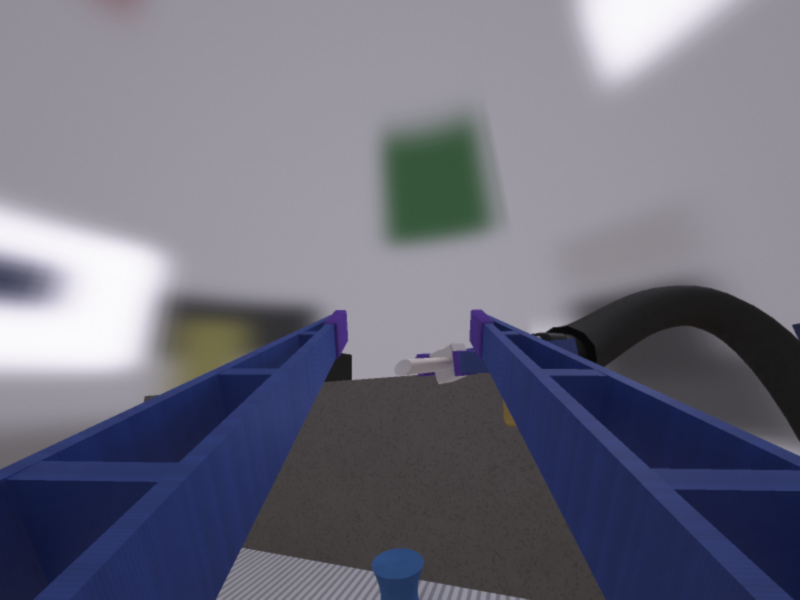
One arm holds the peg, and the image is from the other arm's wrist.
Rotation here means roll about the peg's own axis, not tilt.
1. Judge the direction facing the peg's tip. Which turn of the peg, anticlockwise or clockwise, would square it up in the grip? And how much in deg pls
17.7° clockwise
